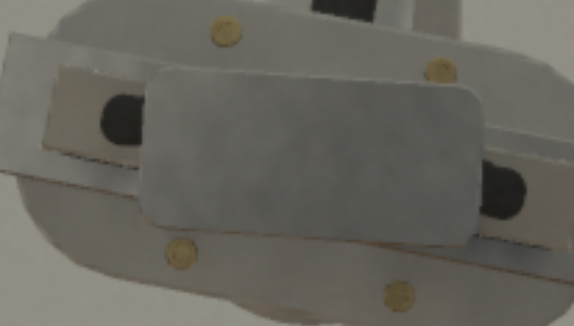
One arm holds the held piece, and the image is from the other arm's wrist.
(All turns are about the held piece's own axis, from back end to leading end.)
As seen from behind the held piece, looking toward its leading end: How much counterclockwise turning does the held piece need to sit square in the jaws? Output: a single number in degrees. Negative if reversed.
+7

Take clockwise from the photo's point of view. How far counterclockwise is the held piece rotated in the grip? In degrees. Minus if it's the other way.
+7

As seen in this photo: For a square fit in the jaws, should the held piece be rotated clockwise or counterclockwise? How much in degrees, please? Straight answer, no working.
Clockwise, 7°
